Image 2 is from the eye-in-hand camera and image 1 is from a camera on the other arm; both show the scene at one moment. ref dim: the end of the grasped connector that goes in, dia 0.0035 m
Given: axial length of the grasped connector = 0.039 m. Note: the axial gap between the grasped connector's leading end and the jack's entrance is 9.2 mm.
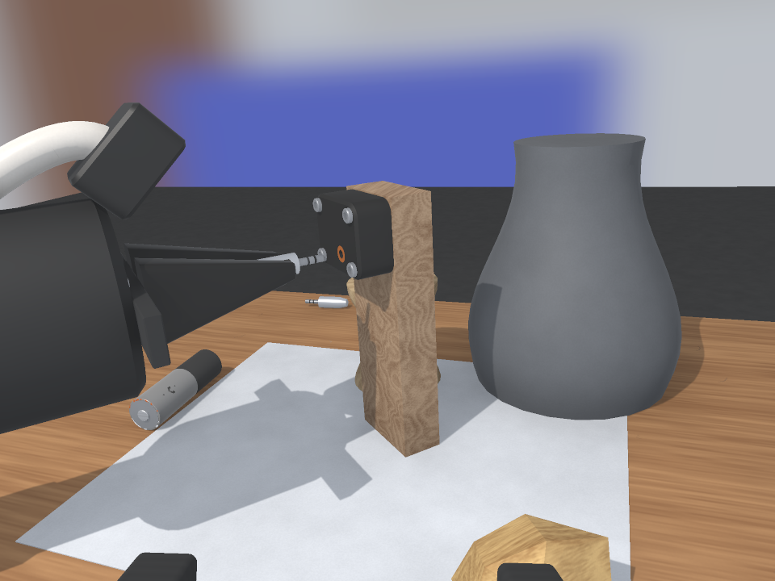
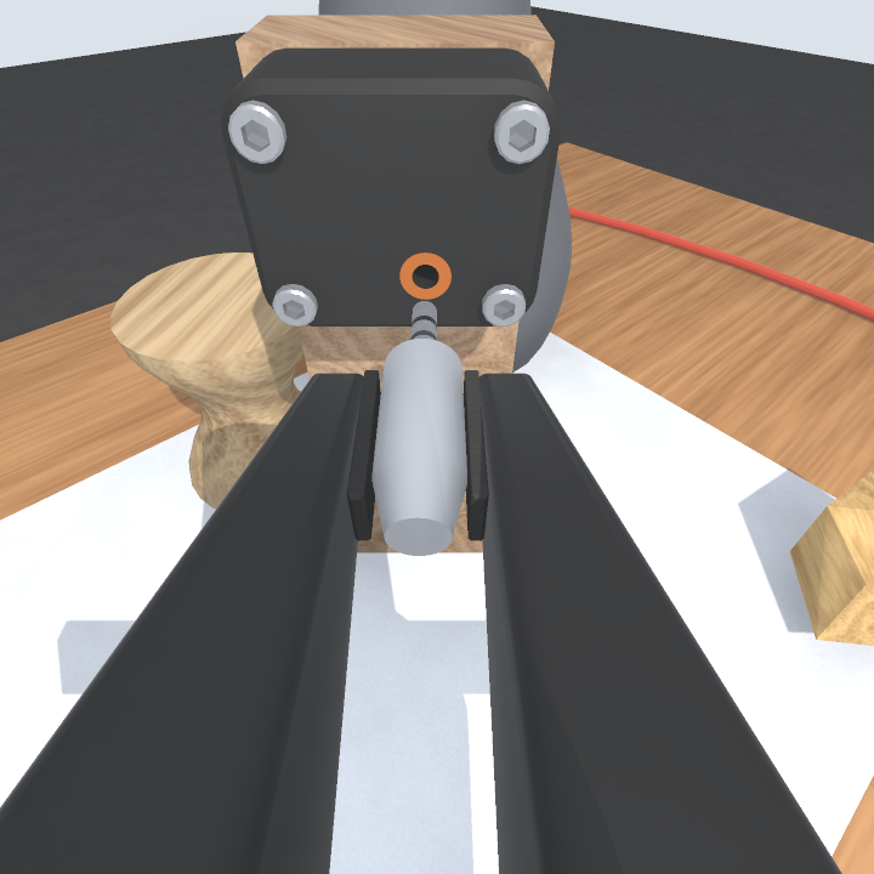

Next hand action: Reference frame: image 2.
It's lined up and straight, so guide it straight in.
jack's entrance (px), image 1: [341, 254]
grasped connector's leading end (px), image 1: [323, 257]
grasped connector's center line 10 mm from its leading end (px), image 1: [303, 261]
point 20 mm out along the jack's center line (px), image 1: [302, 261]
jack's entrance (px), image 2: [425, 276]
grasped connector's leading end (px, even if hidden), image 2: [424, 309]
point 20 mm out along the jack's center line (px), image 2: [423, 355]
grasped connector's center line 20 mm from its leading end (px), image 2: [422, 402]
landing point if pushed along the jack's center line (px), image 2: [425, 276]
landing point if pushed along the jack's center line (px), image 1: [341, 254]
